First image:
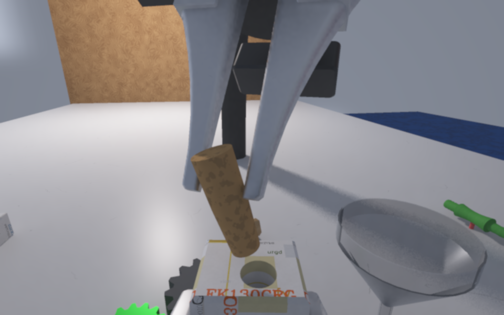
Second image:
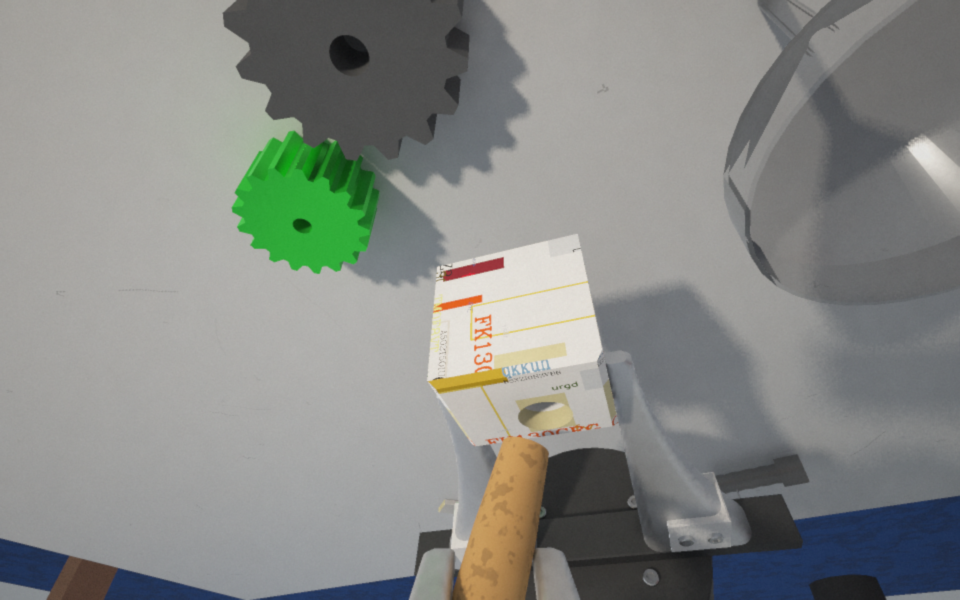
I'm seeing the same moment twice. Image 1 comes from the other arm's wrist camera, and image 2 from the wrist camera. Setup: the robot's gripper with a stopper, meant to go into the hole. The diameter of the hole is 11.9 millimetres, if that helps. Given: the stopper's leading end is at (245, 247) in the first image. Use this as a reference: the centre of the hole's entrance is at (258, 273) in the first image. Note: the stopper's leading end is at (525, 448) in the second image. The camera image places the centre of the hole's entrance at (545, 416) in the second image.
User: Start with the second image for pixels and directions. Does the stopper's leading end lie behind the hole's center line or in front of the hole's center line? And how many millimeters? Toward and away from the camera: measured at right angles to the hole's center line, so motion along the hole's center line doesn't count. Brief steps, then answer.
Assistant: The second image: tip at (525, 448), hole at (545, 416)
The first image: tip at (245, 247), hole at (258, 273)
Let g be the gap along the axis, d the offset away from the second image's camera, and s the offset to the right in the second image
s ≈ -4.6 mm
In the second image it looks 5.9 mm out along the axis: 0.87 g + 0.49 d + 0.01 s = 5.9
In the first image it looks 7.6 mm out along the axis: 0.73 g - 0.68 d - 0.1 s = 7.6
Solving: g = 7.9 mm, d = -2.0 mm
Answer: 2.0 mm in front

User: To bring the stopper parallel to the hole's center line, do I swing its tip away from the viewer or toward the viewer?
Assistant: away

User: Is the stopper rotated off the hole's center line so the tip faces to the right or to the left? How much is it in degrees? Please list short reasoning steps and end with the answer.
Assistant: Tip at (525, 448)
20 mm back along its center line: (499, 552)
If it were straight, that would be at (532, 555)
The difference has a component of 33.4 px to the left
At about 5.66 px/mm, that's 33.4 / 5.66 = 5.9 mm
Its back end leans asin(5.9 / 20) = 17° that way, so its tip points to the right
Answer: 17° right
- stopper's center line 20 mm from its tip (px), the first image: (226, 193)
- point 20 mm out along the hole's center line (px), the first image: (259, 219)
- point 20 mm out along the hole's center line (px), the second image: (554, 511)
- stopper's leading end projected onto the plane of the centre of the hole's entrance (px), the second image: (523, 412)
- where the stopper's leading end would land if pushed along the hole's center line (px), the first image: (245, 266)
